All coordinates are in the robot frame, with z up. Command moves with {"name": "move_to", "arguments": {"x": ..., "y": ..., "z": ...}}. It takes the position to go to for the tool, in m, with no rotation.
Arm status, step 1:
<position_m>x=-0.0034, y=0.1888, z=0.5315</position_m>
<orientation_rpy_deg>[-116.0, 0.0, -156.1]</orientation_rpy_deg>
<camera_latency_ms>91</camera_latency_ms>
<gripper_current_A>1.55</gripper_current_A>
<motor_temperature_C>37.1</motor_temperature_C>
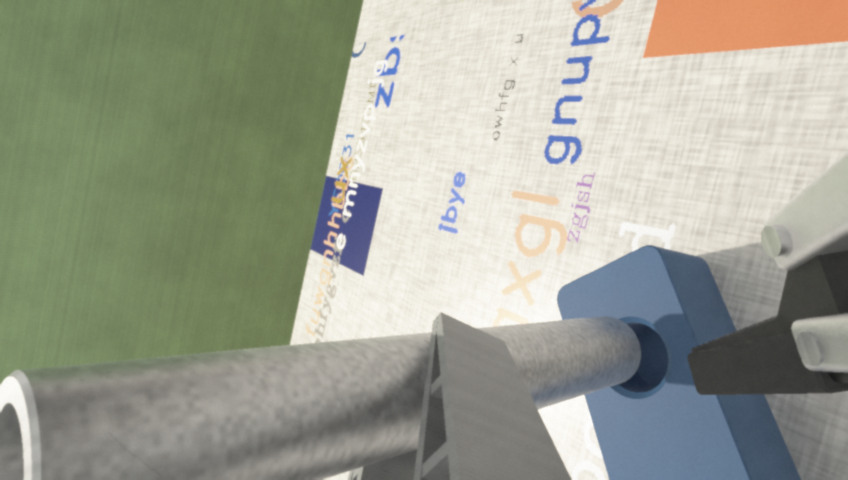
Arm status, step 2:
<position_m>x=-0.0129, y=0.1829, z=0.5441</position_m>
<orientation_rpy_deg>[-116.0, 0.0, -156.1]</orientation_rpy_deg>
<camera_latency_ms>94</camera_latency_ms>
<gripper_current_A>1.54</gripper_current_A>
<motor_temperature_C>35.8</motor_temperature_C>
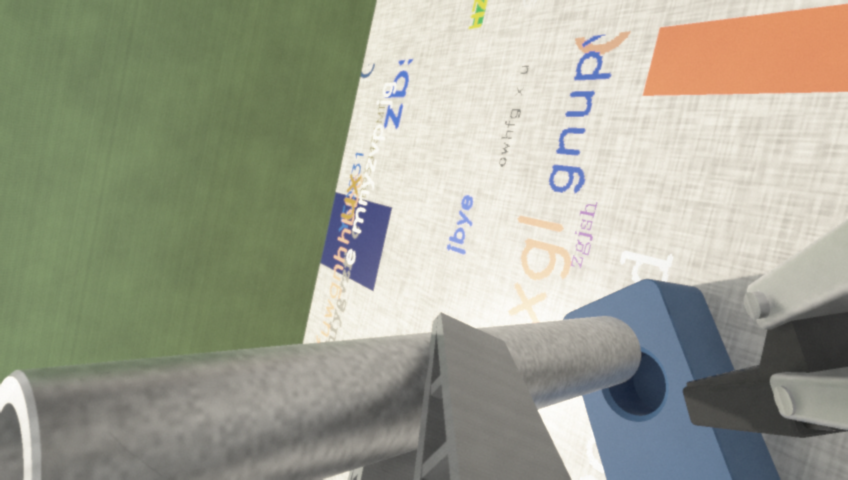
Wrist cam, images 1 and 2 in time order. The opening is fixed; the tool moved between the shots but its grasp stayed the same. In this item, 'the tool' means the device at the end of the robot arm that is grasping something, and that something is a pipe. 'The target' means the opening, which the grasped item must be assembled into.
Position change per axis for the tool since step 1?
x=-0.0095, y=-0.0059, z=0.0126
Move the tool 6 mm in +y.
{"name": "move_to", "arguments": {"x": -0.0129, "y": 0.1889, "z": 0.5441}}
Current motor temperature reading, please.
35.8 C
